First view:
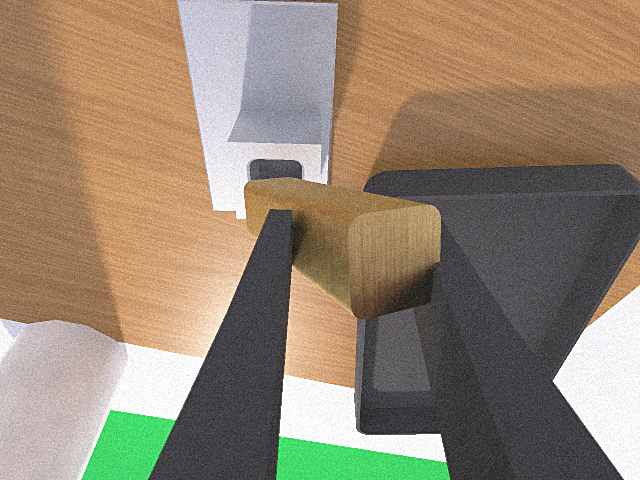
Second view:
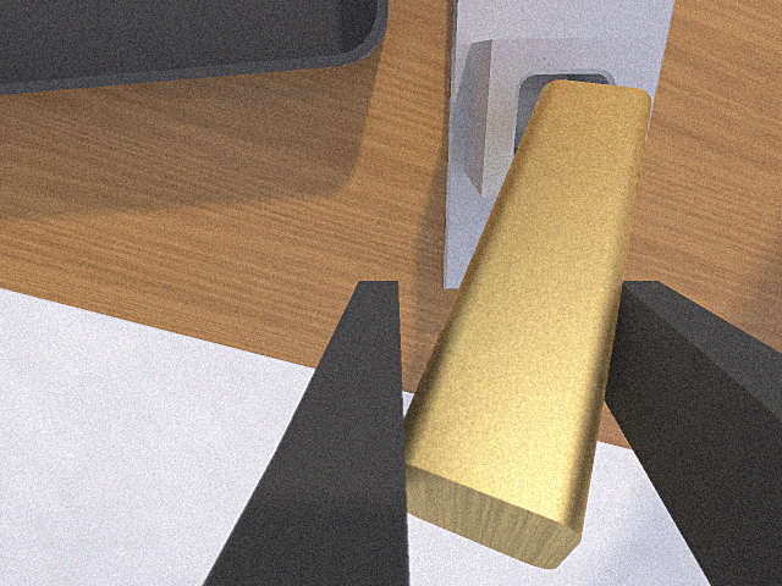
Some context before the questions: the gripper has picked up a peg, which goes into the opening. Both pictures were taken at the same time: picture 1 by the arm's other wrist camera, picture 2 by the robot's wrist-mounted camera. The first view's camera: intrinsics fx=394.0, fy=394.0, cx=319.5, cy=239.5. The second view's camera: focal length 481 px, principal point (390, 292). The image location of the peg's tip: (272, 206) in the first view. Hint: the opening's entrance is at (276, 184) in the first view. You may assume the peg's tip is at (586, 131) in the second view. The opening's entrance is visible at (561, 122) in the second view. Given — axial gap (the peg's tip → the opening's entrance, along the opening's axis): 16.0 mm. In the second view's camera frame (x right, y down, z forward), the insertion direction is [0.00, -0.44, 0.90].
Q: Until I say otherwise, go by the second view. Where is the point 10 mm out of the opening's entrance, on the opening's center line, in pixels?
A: (576, 128)
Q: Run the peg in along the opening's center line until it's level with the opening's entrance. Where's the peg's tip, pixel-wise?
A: (561, 122)
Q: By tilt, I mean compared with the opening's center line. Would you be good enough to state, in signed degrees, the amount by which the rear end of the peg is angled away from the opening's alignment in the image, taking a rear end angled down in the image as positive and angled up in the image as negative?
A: +31°
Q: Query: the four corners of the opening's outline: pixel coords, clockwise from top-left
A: (521, 74), (613, 73), (597, 166), (513, 167)
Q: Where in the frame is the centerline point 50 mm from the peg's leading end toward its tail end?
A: (532, 317)
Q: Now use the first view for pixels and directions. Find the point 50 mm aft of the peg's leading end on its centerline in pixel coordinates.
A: (330, 232)
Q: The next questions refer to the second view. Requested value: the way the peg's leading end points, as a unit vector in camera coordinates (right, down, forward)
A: [0.39, -0.74, 0.56]
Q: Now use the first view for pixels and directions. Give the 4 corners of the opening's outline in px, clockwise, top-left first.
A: (248, 160), (302, 161), (302, 206), (252, 204)
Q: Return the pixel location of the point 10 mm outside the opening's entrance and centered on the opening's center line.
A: (274, 197)
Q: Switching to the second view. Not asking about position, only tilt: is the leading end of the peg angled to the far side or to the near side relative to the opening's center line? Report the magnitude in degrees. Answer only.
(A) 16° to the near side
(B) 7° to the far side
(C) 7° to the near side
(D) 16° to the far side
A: D
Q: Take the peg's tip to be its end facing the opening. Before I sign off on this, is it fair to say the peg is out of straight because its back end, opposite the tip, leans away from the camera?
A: No
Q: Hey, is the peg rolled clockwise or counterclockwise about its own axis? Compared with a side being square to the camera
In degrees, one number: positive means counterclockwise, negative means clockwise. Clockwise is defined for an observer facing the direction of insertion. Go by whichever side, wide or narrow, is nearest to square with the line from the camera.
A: +2
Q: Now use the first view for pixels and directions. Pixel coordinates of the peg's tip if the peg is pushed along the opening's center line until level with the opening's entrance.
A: (276, 184)
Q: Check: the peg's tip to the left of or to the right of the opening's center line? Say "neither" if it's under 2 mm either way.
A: neither
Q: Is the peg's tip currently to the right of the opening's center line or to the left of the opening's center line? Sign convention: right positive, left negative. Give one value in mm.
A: 0.0
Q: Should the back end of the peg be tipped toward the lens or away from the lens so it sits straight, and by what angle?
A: Away from the lens, 30°
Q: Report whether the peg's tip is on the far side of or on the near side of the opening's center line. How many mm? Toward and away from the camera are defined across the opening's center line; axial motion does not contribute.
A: 0.0 mm
